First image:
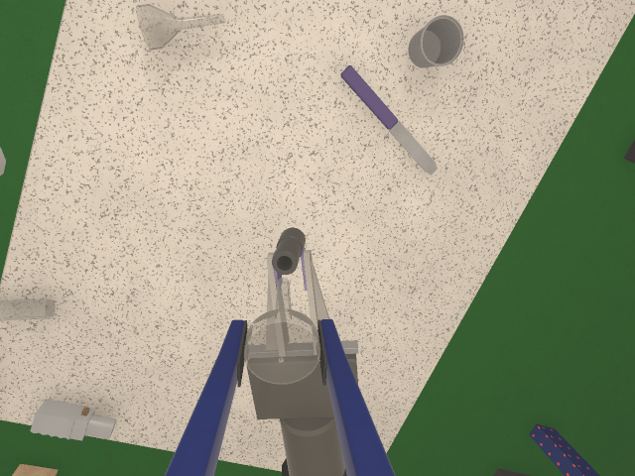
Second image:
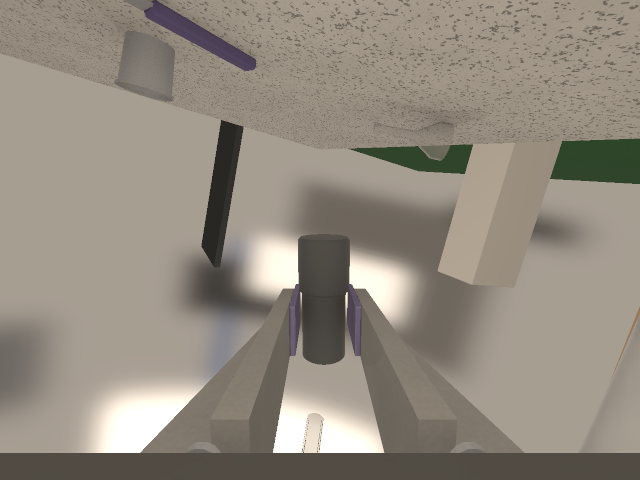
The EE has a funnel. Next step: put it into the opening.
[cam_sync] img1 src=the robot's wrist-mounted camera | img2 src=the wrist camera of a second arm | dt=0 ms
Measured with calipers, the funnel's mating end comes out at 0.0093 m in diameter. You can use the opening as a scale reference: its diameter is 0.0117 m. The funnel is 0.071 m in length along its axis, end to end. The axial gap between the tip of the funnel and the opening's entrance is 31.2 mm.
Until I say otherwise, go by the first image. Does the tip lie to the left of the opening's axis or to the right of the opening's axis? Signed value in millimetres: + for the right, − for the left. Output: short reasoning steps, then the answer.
Tip at [283, 282], opening at [284, 263]
Gap along the axis ≈ 31.2 mm
Pushed straight in, it lands at [289, 263]
Its miss has a component of 4.8 px to the right
Scale that way ≈ 1.38 px/mm
Offset = 4.8 / 1.38 = 3.5 mm
Answer: 3.5

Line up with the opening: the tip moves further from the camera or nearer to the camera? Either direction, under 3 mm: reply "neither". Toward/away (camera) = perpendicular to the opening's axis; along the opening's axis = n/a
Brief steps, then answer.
The first image: tip at [283, 282], opening at [284, 263]
The second image: tip at [315, 418], opening at [323, 354]
Let g be the gap along the axis, d the offset away from the first image's camera, and s the offset to the right in the first image
s ≈ 3.5 mm
In the first image it looks 11.9 mm out along the axis: 0.42 g + 0.91 d - 0.01 s = 11.9
In the second image it looks 27.8 mm out along the axis: 0.88 g + 0.43 d + 0.2 s = 27.8
Solving: g = 31.5 mm, d = -1.4 mm
Answer: neither

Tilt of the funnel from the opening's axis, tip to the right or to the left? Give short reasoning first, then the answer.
Tip at [283, 282]
50 mm back along its center line: [282, 327]
If it were straight, that would be at [269, 325]
The difference has a component of 13.0 px to the right
At about 1.94 px/mm, that's 13.0 / 1.94 = 6.7 mm
Its rear end leans asin(6.7 / 50) = 8° that way, so its tip points to the left
Answer: Left
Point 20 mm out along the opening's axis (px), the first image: [280, 275]
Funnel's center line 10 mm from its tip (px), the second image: [312, 438]
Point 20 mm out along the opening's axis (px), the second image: [323, 395]
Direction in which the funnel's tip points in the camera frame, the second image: [0.13, -0.98, -0.12]
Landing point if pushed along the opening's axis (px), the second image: [315, 354]

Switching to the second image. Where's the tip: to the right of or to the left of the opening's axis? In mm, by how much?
Left, 3.7 mm

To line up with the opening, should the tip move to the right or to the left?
Right
